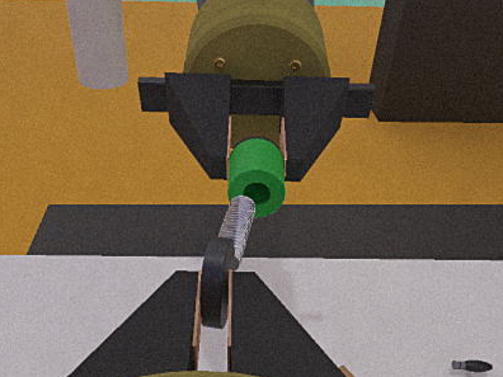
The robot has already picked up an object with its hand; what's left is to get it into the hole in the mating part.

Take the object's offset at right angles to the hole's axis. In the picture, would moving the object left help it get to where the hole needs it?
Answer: No
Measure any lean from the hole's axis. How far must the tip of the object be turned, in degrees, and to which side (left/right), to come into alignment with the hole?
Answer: 10 degrees, left
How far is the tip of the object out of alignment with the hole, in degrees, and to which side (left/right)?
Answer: 10 degrees, right
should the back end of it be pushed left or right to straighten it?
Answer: right
